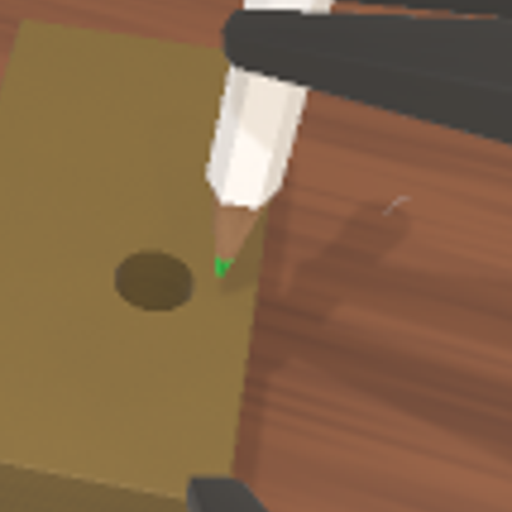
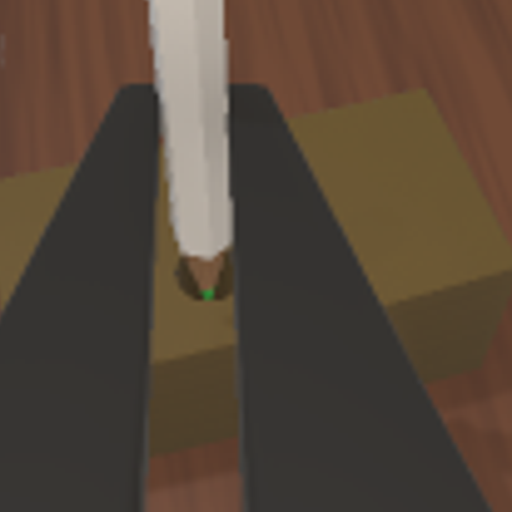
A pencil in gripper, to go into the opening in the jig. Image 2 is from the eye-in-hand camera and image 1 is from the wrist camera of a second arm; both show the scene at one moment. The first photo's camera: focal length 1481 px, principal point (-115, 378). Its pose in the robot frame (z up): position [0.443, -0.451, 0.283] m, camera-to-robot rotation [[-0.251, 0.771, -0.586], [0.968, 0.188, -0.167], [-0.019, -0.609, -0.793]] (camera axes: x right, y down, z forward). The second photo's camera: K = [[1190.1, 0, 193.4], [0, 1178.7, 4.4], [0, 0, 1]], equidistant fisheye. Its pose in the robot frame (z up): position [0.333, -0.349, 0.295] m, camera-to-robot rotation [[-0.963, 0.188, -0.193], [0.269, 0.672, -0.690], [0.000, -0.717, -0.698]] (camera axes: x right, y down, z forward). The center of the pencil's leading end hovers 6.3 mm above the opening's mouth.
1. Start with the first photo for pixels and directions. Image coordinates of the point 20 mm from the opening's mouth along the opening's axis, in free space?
(173, 178)

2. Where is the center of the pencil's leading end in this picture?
(220, 274)

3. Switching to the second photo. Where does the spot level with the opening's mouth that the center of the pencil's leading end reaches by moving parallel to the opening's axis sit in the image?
(208, 318)

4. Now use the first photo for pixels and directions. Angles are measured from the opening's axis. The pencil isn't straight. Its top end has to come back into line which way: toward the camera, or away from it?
away

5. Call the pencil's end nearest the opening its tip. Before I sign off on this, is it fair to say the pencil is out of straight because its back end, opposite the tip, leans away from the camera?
No

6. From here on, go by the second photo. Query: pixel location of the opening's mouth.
(208, 273)

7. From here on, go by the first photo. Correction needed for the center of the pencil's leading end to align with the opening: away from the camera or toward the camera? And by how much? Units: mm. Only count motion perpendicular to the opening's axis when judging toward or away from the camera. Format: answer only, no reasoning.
2.3 mm away

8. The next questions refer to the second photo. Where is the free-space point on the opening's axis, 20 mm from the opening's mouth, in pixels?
(210, 203)

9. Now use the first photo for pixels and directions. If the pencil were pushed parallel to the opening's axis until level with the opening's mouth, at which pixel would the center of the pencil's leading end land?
(212, 305)

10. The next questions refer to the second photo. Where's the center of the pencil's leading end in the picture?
(208, 298)

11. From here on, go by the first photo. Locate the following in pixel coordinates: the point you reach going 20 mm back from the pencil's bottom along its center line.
(245, 173)

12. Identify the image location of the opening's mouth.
(154, 280)
